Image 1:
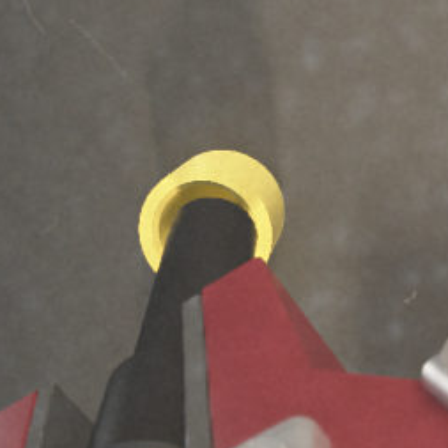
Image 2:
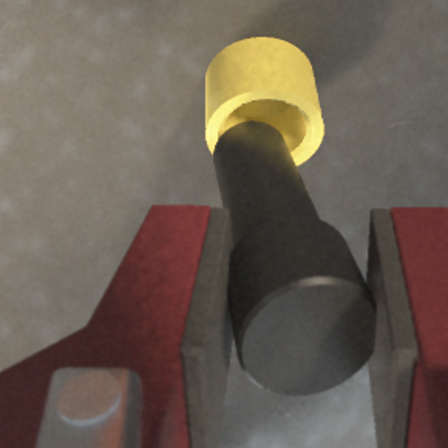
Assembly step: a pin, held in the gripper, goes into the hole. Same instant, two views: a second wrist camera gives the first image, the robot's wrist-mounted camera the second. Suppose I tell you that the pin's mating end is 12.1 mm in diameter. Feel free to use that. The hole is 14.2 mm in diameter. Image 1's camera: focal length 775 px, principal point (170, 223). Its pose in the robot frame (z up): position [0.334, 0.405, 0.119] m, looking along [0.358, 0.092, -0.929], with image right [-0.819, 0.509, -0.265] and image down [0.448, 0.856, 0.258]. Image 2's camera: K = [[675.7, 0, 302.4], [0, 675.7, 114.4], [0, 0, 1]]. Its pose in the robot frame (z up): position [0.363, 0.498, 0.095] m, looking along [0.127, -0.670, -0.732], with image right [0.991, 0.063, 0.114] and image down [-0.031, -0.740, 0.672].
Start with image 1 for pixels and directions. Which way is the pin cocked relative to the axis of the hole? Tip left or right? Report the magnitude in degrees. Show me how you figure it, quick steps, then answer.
Tip at (214, 230)
30 mm back along its center line: (182, 388)
If it were straight, that would be at (151, 308)
The difference has a component of 25.9 px right
At about 9.25 px/mm, that's 25.9 / 9.25 = 2.8 mm
Its rear end leans asin(2.8 / 30) = 5° that way, so its tip points left
So: 5° left

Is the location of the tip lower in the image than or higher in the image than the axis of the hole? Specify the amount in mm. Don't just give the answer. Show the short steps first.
Tip at (214, 230), hole at (204, 233)
Gap along the axis ≈ 3.9 mm
Pushed straight in, it lands at (219, 223)
Its miss has a component of 11.4 px toward the top of the picture
Scale that way ≈ 6.68 px/mm
Offset = 11.4 / 6.68 = 1.7 mm
So: 1.7 mm higher

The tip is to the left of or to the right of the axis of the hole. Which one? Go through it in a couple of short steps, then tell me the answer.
Tip at (214, 230), hole at (204, 233)
Gap along the axis ≈ 3.9 mm
Pushed straight in, it lands at (219, 223)
Its miss has a component of 15.6 px right
Scale that way ≈ 6.81 px/mm
Offset = 15.6 / 6.81 = 2.3 mm
So: right

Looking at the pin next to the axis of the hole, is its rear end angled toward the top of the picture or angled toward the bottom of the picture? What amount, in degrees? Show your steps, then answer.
Tip at (214, 230)
30 mm back along its center line: (182, 388)
If it were straight, that would be at (151, 308)
The difference has a component of 83.9 px toward the bottom of the picture
At about 8.77 px/mm, that's 83.9 / 8.77 = 9.6 mm
Its rear end leans asin(9.6 / 30) = 19° that way, so its tip points toward the top of the picture
So: 19° down
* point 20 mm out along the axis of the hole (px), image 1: (166, 278)
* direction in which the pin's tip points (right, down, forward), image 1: [0.16, -0.56, 0.82]
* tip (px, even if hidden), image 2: (249, 152)
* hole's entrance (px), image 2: (265, 134)
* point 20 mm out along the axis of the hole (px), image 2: (275, 229)
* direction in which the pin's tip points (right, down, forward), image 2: [-0.22, -0.39, 0.89]
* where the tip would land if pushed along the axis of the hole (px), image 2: (248, 136)
